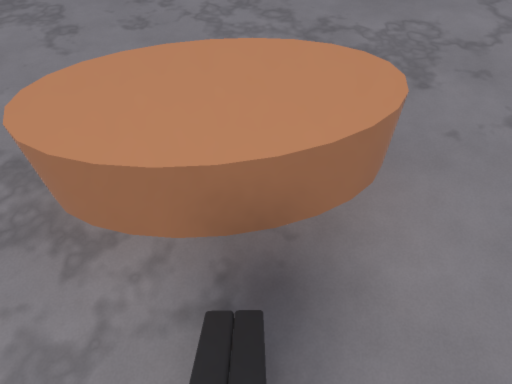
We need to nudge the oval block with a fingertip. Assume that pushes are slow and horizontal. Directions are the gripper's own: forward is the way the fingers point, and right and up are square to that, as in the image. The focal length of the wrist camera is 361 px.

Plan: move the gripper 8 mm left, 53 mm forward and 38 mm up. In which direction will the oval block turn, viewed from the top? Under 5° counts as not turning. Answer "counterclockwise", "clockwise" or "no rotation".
no rotation
